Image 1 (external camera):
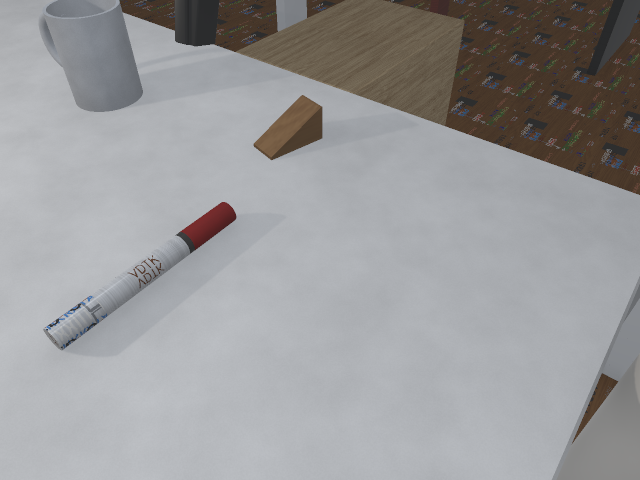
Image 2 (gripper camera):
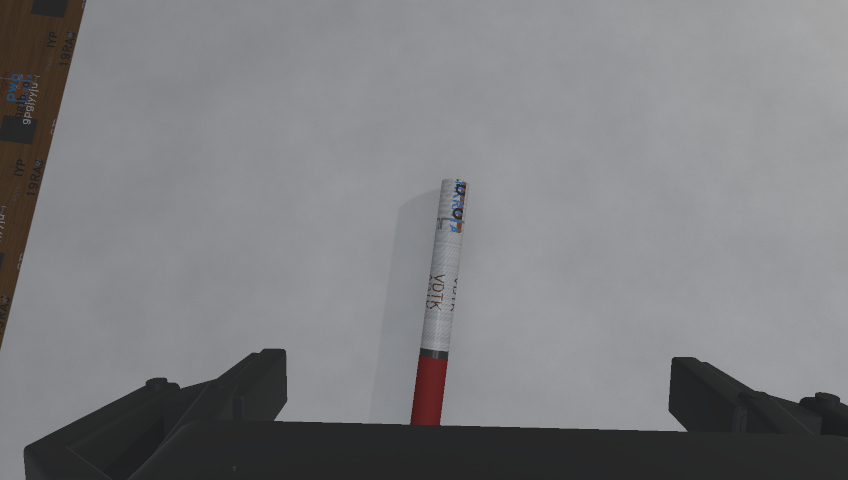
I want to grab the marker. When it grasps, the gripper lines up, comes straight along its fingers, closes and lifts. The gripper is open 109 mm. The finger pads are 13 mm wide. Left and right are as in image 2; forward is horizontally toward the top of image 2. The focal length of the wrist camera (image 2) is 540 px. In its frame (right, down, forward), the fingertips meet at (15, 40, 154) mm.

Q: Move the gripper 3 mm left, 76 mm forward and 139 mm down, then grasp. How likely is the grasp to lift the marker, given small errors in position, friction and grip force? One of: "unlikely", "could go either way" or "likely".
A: could go either way

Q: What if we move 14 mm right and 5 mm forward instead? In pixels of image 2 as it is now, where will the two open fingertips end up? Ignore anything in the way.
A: (336, 358) and (719, 366)
